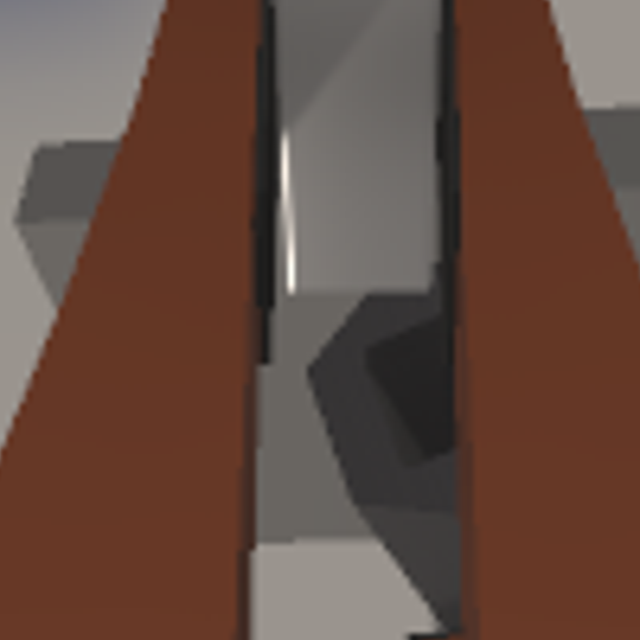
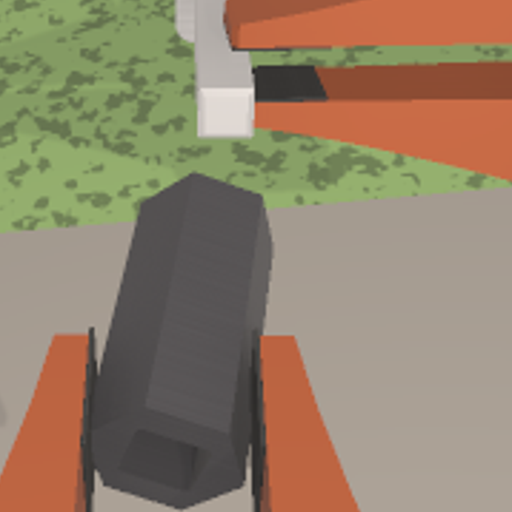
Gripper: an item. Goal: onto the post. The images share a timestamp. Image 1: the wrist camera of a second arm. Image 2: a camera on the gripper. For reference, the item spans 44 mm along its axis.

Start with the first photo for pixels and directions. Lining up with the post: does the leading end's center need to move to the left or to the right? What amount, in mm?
left, 6.2 mm
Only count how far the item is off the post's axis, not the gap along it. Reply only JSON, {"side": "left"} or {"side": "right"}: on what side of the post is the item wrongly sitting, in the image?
{"side": "right"}
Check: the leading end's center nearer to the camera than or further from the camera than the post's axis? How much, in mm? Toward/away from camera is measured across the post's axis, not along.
further, 3.8 mm
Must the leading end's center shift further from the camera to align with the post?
no
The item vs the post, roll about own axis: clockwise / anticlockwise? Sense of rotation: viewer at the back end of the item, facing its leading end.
clockwise
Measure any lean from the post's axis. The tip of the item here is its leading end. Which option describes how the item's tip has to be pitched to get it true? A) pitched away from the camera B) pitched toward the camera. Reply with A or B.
A
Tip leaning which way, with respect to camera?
Toward the camera.
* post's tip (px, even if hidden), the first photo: [357, 237]
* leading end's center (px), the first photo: [442, 382]
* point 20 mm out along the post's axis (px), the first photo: [357, 388]
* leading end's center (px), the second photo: [208, 223]
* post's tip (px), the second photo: [226, 116]
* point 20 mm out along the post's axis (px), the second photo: [231, 169]
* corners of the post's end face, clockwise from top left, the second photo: [203, 94], [250, 94], [248, 137], [202, 137]
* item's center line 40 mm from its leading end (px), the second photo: [168, 434]
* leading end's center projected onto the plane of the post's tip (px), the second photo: [204, 149]
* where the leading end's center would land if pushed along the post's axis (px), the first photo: [451, 190]
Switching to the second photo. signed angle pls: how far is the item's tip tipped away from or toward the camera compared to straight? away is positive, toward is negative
-13°
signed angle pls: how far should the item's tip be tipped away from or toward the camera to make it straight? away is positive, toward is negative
+13°
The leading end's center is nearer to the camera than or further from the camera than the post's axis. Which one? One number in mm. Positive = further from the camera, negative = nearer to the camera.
6.0
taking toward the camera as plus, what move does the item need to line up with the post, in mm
+6.0 mm
